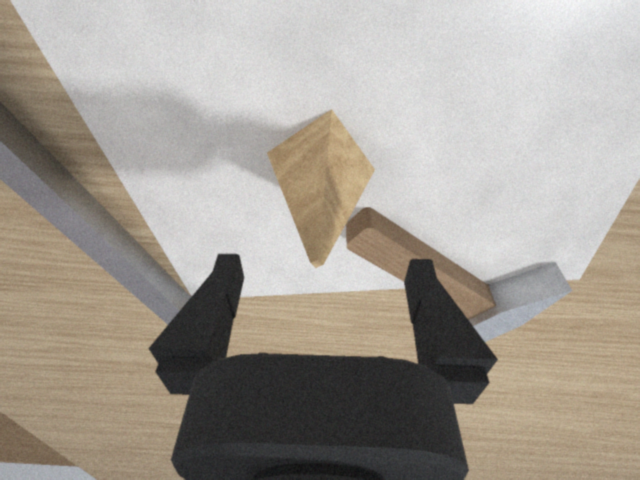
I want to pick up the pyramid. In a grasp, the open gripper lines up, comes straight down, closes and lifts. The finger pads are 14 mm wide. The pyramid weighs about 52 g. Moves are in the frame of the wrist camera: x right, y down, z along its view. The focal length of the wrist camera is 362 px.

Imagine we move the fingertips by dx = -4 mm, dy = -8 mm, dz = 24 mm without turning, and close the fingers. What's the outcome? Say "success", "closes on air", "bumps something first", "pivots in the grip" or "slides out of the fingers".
success
